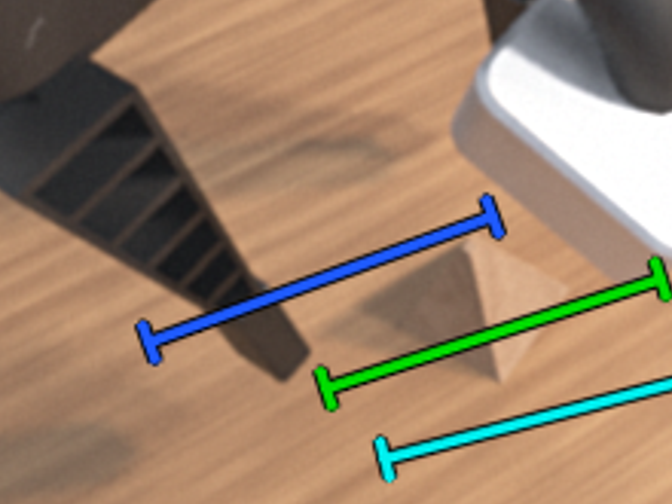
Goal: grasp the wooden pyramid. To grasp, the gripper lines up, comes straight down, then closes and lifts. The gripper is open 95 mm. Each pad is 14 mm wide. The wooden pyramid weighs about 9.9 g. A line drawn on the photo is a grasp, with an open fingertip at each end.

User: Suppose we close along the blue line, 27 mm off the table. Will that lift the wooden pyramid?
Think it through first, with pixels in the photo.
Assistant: Open fingertips: (148, 342) and (492, 216)
Way in: clear.
The fingers overlap it by 4 mm from their tips.
They only catch its edge, so the first finger pushes it aside.
Answer: No.
